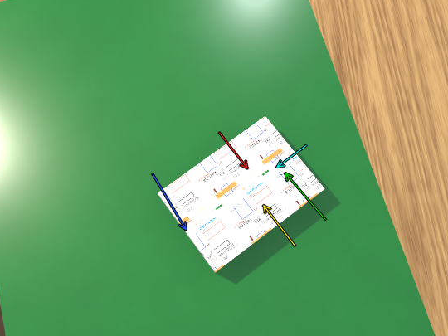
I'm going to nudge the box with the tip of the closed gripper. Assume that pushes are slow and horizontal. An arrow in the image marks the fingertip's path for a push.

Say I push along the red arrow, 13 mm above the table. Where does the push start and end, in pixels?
From [219, 132] to [247, 168]

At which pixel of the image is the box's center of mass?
[240, 193]

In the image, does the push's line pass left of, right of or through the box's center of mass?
Right of it

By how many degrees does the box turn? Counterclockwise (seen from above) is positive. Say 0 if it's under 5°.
-22
